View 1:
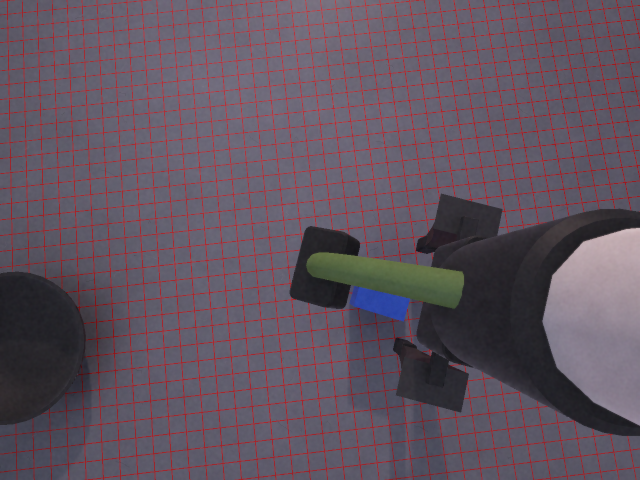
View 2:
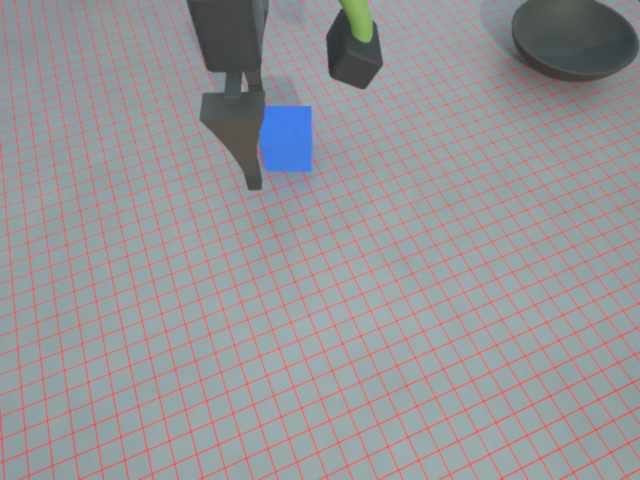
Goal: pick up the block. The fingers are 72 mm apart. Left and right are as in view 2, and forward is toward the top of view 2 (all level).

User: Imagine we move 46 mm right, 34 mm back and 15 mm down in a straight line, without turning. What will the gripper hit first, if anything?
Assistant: The block
